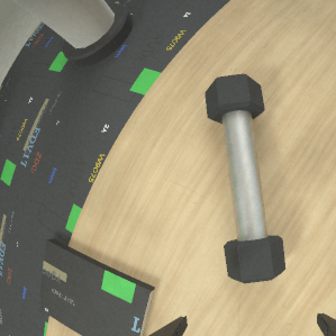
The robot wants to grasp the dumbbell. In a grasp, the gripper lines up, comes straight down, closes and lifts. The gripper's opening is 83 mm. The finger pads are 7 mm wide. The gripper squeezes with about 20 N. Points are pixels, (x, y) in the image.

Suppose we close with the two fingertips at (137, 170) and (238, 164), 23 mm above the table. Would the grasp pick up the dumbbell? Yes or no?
No
